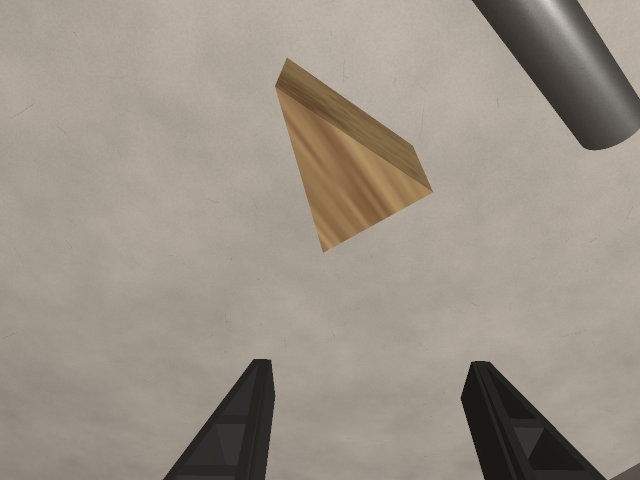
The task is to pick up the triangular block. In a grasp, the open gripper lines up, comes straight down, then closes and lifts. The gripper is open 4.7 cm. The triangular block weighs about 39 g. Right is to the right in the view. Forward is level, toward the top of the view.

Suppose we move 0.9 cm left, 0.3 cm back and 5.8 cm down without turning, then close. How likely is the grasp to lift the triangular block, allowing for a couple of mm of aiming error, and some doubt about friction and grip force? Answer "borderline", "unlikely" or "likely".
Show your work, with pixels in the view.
Open fingertips: [266, 250] and [395, 250]
Their height above the table: 5.5 cm
Way in: clear.
Between the pads: nothing. They close 1.1 cm short of it.
Answer: unlikely
